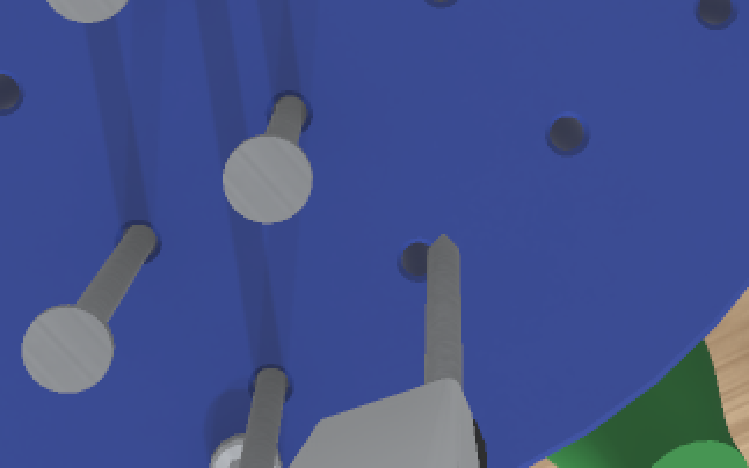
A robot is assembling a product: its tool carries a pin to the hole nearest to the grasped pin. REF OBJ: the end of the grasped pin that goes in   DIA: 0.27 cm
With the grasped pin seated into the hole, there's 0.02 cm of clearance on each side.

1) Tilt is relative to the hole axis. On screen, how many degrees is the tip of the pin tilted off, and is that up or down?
12°, up
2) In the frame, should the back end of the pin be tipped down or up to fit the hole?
up
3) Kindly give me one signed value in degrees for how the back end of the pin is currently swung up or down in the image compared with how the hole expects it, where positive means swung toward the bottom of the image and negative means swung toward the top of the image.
+12°
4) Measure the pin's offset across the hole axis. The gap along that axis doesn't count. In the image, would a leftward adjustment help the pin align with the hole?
Yes
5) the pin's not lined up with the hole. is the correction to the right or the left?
to the left
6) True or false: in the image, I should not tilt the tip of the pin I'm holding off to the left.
False
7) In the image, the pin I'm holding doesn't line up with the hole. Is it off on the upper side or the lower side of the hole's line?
upper
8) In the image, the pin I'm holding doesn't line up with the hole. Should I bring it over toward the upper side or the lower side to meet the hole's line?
lower
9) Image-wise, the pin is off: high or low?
High
